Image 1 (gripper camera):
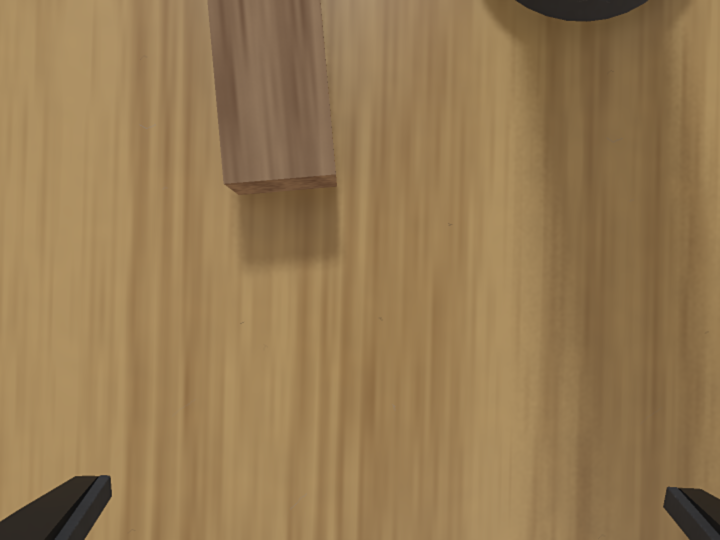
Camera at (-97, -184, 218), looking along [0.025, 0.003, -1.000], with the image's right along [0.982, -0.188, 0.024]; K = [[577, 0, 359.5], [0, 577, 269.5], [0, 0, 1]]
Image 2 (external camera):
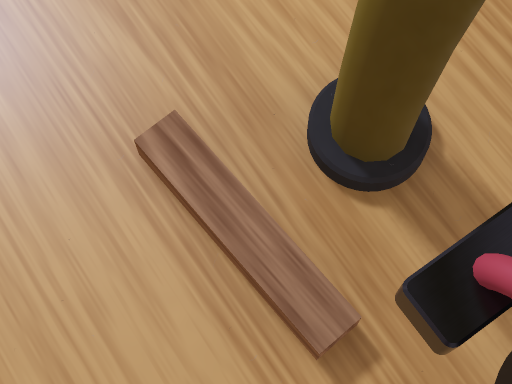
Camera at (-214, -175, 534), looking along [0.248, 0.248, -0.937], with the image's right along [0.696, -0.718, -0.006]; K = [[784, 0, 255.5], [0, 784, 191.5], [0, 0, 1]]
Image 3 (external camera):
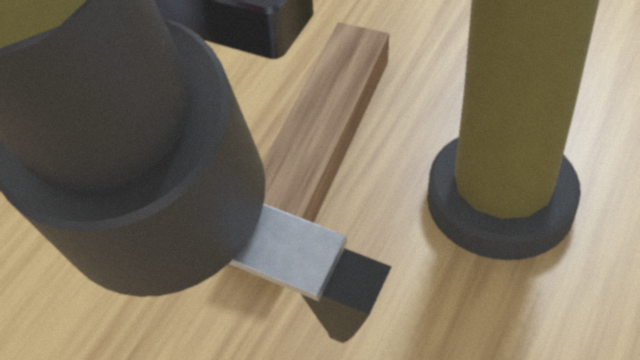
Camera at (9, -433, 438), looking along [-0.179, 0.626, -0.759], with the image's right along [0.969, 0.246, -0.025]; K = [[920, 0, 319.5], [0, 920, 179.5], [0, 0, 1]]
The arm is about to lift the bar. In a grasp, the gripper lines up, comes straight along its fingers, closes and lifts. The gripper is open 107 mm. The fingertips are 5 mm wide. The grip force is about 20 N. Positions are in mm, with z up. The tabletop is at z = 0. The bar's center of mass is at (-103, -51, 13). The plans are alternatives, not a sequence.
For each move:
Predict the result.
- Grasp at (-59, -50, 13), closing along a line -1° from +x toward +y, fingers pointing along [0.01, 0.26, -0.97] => A finger hits the bar on the way in.
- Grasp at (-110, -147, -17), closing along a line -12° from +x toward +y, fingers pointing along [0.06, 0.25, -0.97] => A finger hits the table on the way in.
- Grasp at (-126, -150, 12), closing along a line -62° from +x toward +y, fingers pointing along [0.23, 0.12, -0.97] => A finger catches its edge, and pushes it aside.
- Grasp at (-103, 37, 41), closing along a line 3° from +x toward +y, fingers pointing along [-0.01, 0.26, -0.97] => The fingers miss it, and close on air.
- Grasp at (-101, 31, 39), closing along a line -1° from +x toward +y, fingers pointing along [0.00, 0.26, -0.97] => The fingers miss it, and close on air.
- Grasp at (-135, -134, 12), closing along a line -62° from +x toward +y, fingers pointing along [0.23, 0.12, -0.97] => A finger catches its edge, and pushes it aside.
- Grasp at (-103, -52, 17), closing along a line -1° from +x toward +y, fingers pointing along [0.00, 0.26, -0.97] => It's held firmly, and lifts cleanly.
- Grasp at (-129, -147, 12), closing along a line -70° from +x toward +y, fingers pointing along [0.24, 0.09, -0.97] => It slips out as the fingers close.
